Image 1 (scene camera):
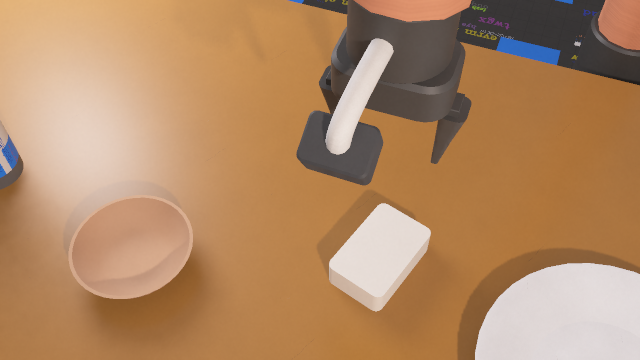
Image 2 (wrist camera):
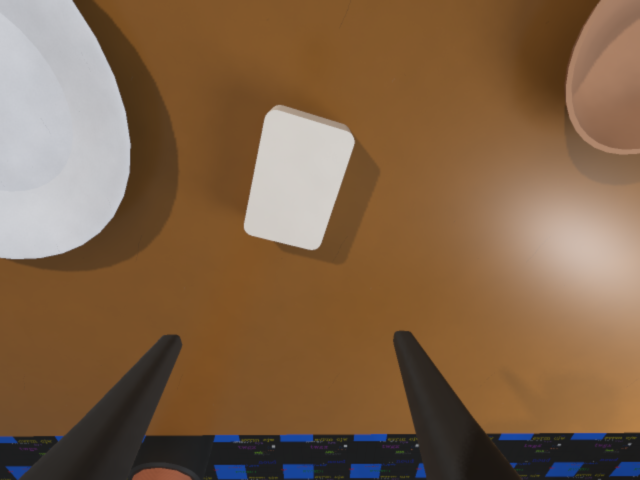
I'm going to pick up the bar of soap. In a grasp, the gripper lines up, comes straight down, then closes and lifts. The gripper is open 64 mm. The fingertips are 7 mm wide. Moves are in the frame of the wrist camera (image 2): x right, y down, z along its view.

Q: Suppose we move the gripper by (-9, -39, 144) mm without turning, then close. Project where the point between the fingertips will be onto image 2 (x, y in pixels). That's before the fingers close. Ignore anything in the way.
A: (294, 228)

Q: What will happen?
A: It slips out as the fingers close.

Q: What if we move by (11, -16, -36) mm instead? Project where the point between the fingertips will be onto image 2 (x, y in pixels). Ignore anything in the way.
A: (324, 313)

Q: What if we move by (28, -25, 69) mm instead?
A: (354, 249)

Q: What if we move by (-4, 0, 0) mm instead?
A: (273, 339)

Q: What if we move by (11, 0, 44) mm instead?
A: (322, 307)

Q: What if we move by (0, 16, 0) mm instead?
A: (287, 392)

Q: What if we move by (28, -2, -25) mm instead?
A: (402, 364)

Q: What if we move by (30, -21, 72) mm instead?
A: (358, 257)

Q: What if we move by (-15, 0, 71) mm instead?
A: (272, 297)
